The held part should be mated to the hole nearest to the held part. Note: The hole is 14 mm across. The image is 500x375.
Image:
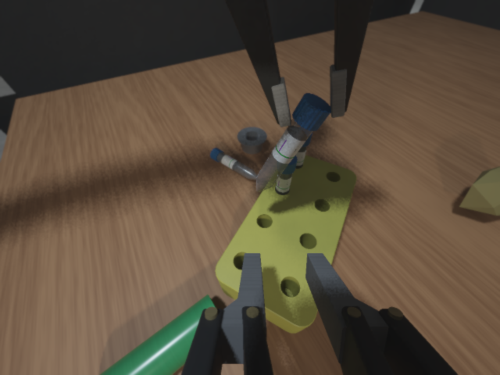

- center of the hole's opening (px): [264, 221]
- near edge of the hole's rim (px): [264, 228]
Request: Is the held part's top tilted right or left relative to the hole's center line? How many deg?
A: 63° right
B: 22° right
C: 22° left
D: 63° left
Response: B
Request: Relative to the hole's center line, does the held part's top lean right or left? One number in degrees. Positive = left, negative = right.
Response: -22
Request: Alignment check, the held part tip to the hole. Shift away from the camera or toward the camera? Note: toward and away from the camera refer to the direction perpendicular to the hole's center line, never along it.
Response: toward
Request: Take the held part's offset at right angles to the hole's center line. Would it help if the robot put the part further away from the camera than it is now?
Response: No
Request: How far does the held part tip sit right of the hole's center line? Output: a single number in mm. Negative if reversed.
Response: -6.6
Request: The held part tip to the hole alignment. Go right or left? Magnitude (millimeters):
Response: right, 6.6 mm
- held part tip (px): [258, 190]
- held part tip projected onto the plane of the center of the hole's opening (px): [257, 217]
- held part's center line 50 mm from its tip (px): [292, 139]
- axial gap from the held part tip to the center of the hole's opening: 38.7 mm
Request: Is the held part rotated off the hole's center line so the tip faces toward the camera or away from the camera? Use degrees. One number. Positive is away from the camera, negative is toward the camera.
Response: -3
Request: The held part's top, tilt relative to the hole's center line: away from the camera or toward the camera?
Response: away
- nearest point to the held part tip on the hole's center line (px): [266, 194]
